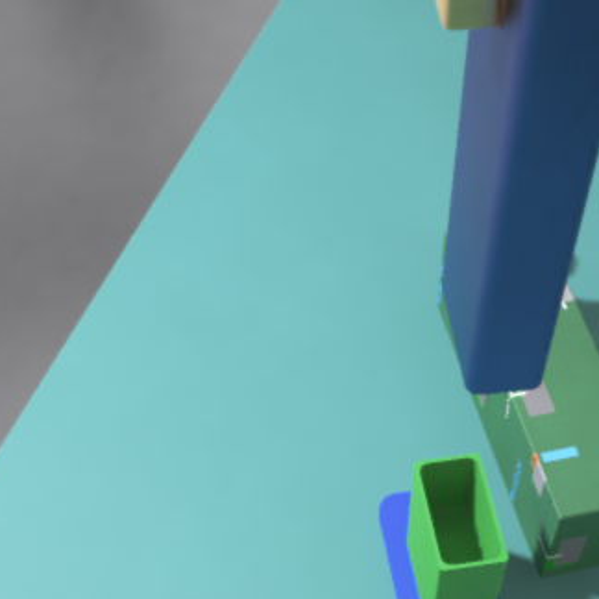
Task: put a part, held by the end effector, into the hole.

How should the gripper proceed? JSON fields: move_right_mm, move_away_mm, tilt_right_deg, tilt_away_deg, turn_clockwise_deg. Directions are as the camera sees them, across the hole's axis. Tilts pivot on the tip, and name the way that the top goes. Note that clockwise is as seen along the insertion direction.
{"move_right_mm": -0.1, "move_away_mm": 0.0, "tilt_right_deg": 0, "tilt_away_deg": 0, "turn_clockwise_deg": -2}
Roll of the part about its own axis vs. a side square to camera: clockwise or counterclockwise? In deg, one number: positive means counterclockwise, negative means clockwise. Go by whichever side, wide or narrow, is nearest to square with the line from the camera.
19
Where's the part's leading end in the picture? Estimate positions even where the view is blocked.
(490, 331)
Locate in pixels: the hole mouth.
(459, 510)
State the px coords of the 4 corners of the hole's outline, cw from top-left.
(417, 464), (476, 456), (504, 557), (442, 566)
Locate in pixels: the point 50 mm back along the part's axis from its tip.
(522, 146)
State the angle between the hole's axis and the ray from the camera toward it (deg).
34 degrees
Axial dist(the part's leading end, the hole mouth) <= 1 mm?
no
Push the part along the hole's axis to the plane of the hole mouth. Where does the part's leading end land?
(460, 510)
